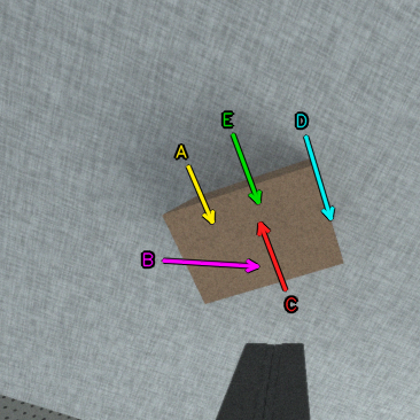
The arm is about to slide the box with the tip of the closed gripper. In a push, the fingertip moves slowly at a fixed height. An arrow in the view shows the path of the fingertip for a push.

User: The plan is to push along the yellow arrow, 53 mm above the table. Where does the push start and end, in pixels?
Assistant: From (188, 166) to (212, 221)

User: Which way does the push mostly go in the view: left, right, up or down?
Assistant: down

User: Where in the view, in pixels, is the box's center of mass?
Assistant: (261, 226)

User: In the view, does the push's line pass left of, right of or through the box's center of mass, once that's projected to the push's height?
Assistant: Left of it

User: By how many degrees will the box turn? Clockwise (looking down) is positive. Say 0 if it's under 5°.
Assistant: -19
